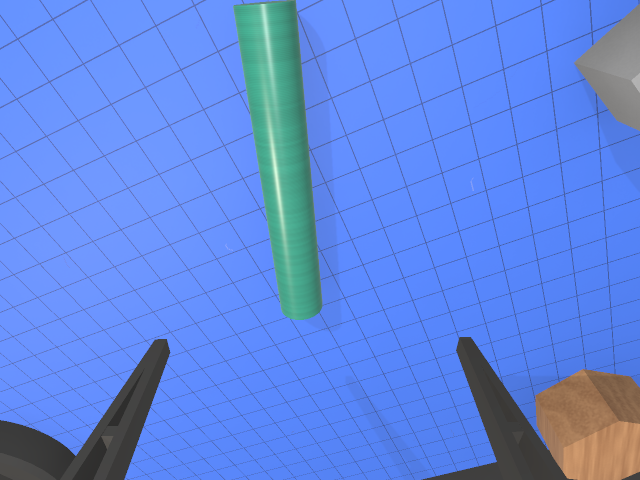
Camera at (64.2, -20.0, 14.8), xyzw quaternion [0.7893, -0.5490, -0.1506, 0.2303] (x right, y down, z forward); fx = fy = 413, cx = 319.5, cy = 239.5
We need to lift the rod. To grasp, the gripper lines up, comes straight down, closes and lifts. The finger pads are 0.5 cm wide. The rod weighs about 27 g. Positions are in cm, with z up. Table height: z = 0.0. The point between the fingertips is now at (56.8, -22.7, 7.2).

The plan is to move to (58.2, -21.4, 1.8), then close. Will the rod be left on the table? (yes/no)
yes
